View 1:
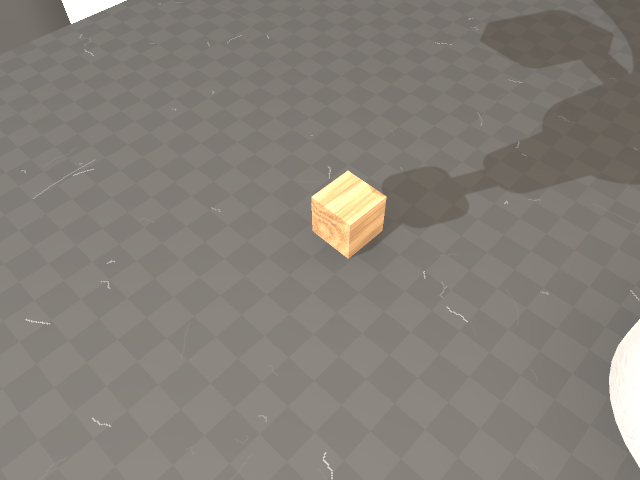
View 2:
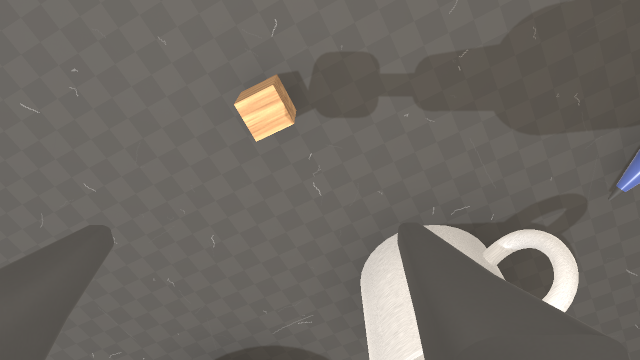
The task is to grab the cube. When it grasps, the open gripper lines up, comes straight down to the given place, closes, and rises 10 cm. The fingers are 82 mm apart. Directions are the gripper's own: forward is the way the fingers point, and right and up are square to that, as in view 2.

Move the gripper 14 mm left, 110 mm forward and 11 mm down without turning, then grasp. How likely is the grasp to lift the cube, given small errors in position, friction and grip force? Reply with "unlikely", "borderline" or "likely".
unlikely

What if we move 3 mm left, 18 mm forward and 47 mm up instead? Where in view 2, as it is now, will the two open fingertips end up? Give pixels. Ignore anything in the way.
[90, 58] and [388, 55]

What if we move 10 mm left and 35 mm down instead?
[106, 326] and [358, 325]

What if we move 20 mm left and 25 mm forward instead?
[84, 194] and [325, 192]

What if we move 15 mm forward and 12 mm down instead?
[141, 240] and [388, 238]

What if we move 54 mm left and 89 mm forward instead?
[79, 128] and [252, 127]

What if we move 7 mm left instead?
[88, 236] and [373, 234]

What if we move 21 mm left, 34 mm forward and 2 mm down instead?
[95, 188] and [323, 186]
